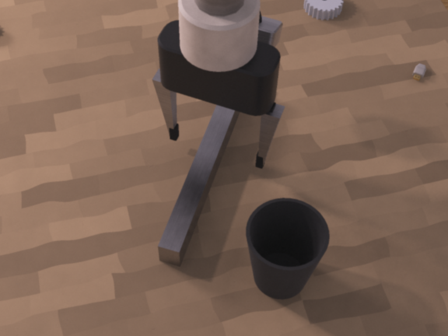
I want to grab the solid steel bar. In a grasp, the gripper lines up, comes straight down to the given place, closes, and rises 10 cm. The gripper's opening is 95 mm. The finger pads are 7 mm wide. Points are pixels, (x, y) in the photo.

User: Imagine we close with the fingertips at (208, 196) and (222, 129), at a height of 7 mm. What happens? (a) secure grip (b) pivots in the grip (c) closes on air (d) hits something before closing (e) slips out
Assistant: d
